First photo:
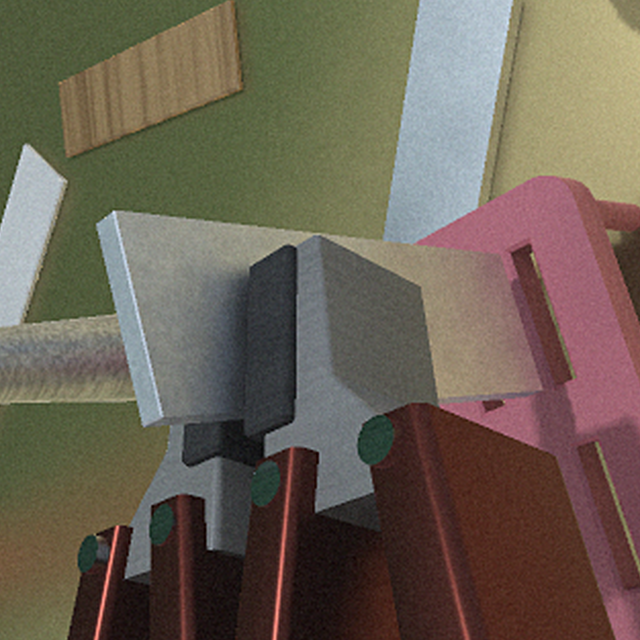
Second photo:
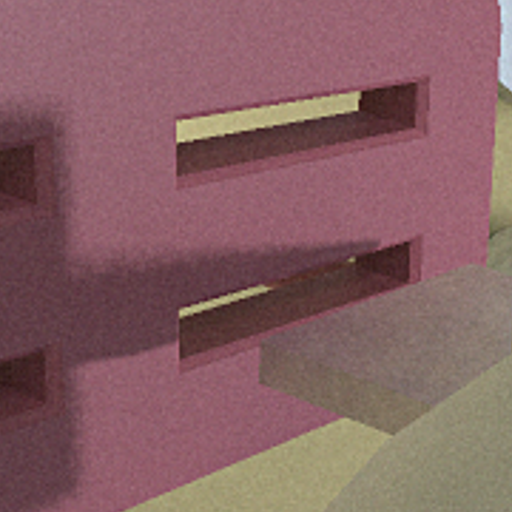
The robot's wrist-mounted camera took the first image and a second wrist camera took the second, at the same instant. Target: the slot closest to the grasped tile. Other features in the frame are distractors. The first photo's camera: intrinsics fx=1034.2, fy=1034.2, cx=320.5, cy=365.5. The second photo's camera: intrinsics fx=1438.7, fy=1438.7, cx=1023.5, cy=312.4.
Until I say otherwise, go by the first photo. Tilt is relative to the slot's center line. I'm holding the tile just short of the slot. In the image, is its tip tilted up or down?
Down
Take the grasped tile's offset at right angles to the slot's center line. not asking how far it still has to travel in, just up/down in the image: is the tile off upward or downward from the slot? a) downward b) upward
a
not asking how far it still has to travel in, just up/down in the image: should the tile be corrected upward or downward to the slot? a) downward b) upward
b
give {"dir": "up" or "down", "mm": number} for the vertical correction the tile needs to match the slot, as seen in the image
{"dir": "up", "mm": 1.5}
